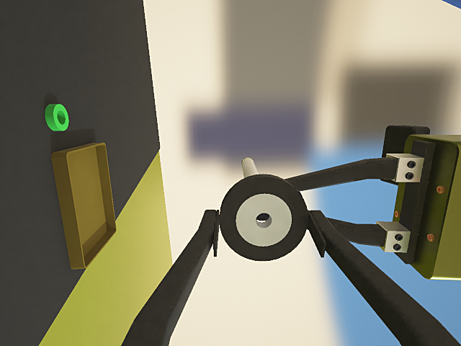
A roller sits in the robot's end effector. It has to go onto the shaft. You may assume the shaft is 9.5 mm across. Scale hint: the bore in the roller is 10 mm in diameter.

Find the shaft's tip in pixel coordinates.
[261, 214]
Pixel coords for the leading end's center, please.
[261, 215]
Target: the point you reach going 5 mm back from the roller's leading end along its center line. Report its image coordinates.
[262, 217]
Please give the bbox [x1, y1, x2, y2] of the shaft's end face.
[254, 207, 269, 220]
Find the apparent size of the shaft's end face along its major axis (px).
14 px
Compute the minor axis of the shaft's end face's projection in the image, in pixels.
13 px
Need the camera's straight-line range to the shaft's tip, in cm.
17.7 cm
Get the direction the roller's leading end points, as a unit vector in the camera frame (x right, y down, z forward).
[-0.01, -0.20, 0.98]
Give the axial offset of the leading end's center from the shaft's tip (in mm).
1.4 mm
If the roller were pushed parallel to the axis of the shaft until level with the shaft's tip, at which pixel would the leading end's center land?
[261, 214]
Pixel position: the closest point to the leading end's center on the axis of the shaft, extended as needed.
[262, 215]
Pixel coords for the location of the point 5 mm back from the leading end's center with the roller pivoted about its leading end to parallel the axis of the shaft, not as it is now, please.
[262, 218]
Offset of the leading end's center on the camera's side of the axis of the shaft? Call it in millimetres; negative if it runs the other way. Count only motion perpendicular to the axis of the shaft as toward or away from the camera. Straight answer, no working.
0.1
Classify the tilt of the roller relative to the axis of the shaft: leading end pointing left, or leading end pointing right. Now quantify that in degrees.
left, 1 deg
